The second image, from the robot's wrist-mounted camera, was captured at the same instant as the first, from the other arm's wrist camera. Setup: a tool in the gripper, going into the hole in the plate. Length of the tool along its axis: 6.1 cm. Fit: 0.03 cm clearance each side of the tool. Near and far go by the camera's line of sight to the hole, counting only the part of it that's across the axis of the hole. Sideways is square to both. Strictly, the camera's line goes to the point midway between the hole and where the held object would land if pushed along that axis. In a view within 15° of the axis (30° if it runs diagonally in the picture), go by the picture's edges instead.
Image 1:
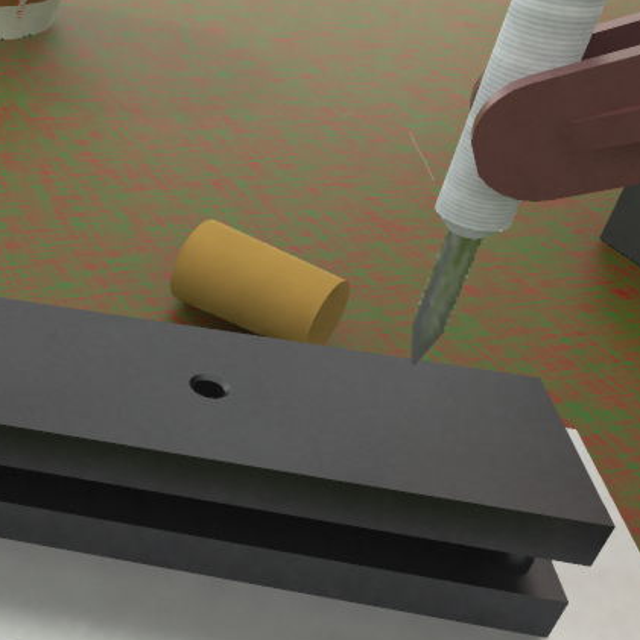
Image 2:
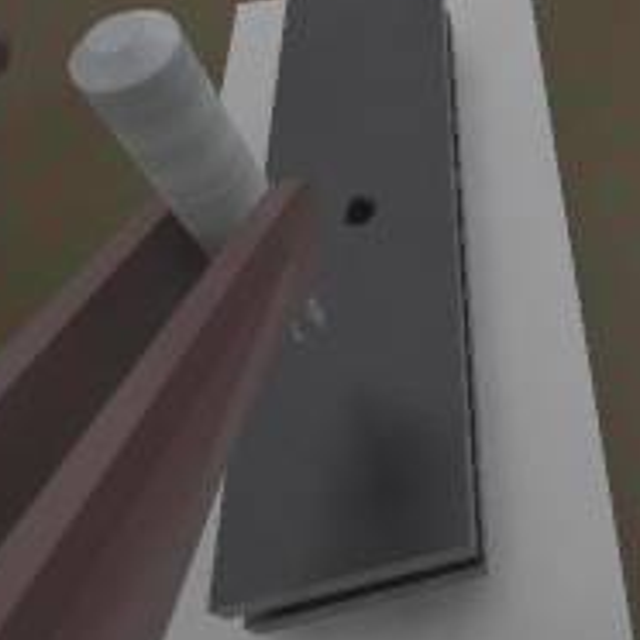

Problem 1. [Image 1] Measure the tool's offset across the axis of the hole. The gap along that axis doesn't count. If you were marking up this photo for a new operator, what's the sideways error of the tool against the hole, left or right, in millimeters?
Right, 21.7 mm
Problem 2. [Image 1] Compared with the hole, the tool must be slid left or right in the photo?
Left
